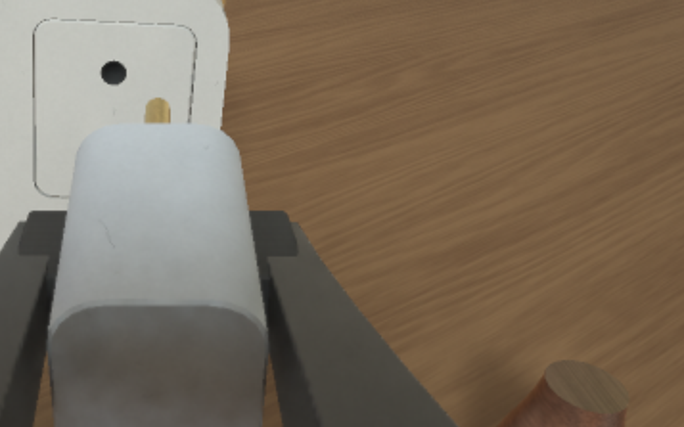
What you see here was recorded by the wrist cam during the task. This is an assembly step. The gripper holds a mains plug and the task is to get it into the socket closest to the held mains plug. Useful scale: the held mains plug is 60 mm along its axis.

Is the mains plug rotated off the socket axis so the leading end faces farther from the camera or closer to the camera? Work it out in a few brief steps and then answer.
Leading end at (157, 153)
50 mm back along its center line: (157, 346)
If it were straight, that would be at (163, 325)
The difference has a component of 21.5 px farther from the camera
At about 5.99 px/mm, that's 21.5 / 5.99 = 3.6 mm
Its tail end leans asin(3.6 / 50) = 4° that way, so its leading end points closer to the camera
Final answer: Closer
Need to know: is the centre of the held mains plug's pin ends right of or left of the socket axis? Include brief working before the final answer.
Leading end at (157, 153), socket at (112, 116)
Gap along the axis ≈ 22.3 mm
Pushed straight in, it lands at (156, 104)
Its miss has a component of 43.8 px right
Scale that way ≈ 4.85 px/mm
Offset = 43.8 / 4.85 = 9.0 mm
Final answer: Right
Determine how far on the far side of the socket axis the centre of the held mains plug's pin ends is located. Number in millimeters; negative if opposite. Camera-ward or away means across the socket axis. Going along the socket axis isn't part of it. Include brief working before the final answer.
Leading end at (157, 153), socket at (112, 116)
Gap along the axis ≈ 22.3 mm
Pushed straight in, it lands at (156, 104)
Its miss has a component of 12.8 px closer to the camera
Scale that way ≈ 4.44 px/mm
Offset = 12.8 / 4.44 = 2.9 mm
Final answer: -2.9
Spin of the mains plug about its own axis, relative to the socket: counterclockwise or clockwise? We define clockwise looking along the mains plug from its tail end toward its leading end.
Counterclockwise
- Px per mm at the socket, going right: 4.8
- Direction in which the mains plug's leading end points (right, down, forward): [0.02, -0.53, 0.85]
